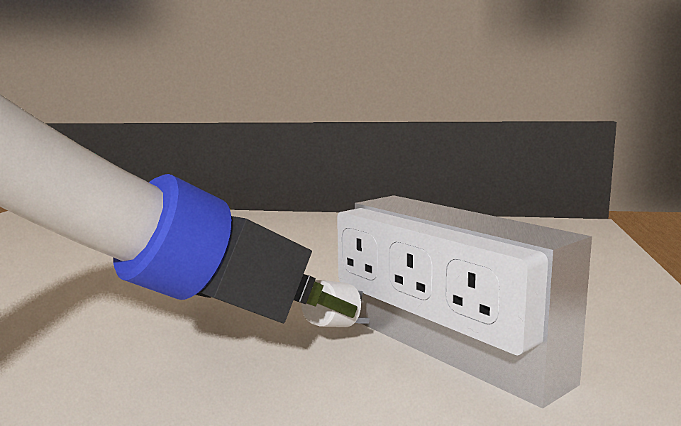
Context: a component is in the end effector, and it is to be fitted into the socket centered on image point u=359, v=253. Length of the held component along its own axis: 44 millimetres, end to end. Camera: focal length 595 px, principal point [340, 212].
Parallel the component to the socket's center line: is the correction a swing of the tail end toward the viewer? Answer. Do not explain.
No
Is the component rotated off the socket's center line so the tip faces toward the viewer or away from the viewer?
Away
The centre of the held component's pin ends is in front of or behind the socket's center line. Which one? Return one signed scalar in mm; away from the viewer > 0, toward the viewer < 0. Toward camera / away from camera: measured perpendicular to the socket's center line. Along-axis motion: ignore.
11.3
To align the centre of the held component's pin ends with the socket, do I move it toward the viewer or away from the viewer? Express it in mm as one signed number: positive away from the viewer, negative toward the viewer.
-11.3
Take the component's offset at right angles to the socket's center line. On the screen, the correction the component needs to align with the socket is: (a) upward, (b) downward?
(a) upward
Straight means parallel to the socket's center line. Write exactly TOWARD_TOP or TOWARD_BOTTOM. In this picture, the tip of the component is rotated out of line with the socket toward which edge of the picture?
TOWARD_BOTTOM
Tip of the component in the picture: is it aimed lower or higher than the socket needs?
lower
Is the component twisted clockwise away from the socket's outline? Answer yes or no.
No
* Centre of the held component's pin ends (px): [359, 305]
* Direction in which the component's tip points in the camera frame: [0.74, 0.15, 0.66]
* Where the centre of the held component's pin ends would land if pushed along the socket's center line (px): [364, 303]
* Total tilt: 18°
